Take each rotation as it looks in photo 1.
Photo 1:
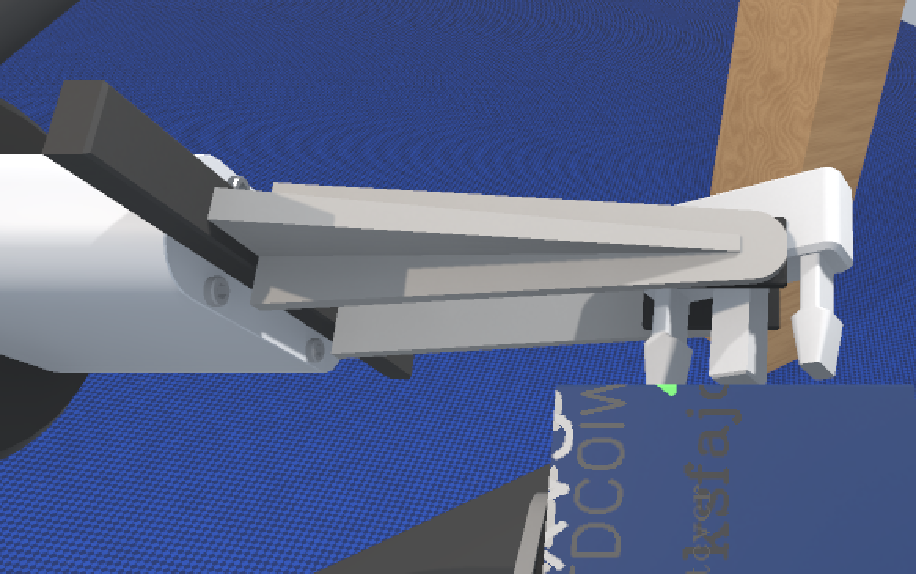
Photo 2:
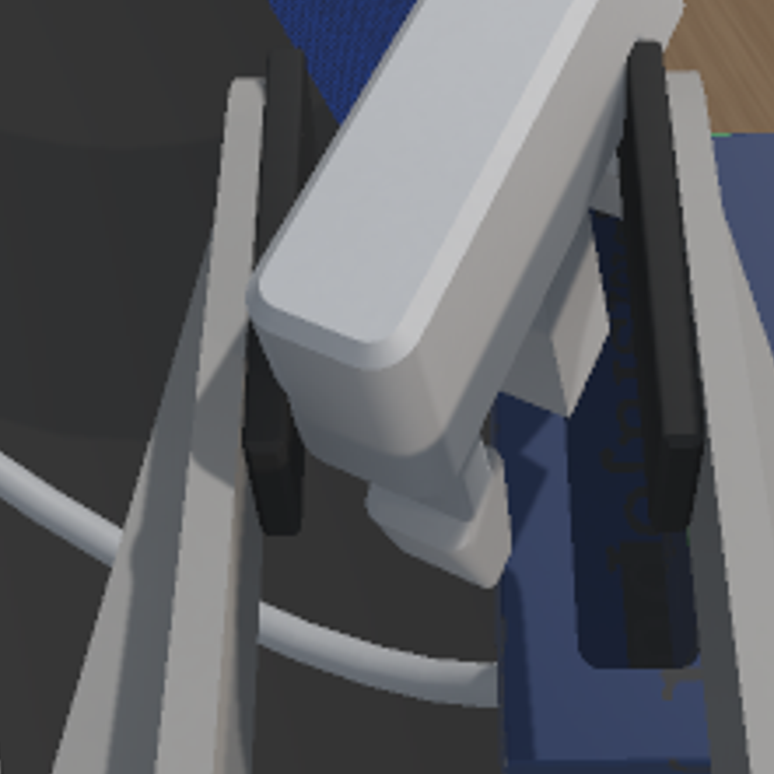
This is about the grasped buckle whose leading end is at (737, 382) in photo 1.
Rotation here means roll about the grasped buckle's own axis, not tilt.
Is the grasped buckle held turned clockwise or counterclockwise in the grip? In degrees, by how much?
Counterclockwise, 27°
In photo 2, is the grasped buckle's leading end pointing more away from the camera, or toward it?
Away
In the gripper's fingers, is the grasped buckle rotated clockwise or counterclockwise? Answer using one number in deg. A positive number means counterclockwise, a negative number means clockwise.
27
